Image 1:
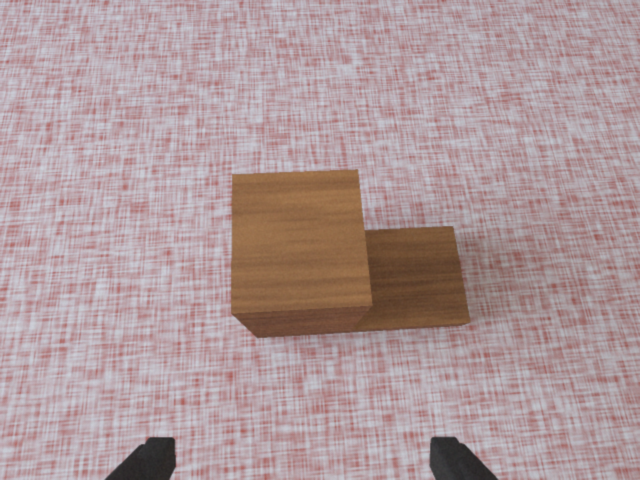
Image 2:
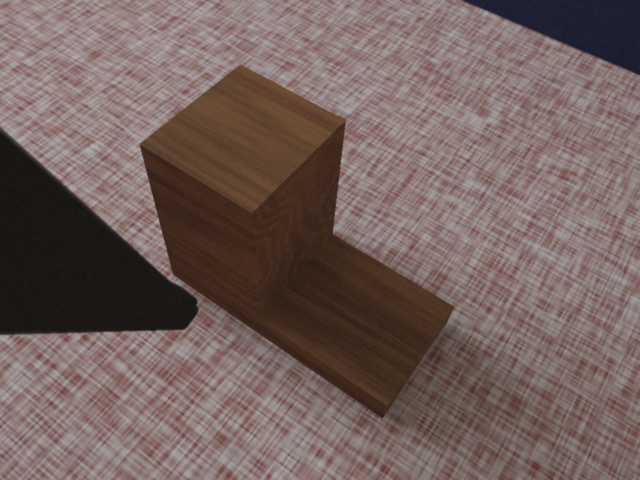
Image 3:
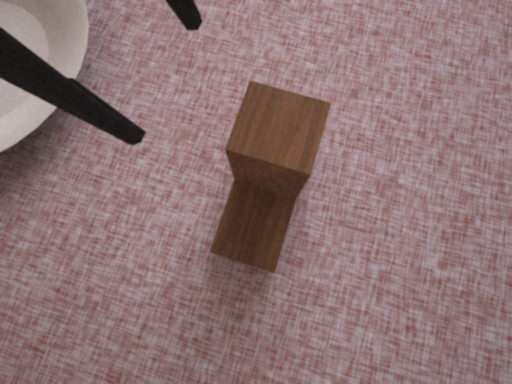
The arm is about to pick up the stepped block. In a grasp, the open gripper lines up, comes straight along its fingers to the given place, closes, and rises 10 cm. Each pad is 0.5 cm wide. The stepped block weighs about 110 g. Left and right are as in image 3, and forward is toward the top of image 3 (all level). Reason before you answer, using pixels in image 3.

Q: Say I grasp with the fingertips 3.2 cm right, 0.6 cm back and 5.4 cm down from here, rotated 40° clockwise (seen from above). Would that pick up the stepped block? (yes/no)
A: Open fingertips: (197, 154) and (276, 114)
Their height above the table: 3.3 cm
Way in: clear.
The fingers overlap it by 2.4 cm from their tips.
They meet a corner or a slope.
That's too steep for friction to hold.
Answer: no
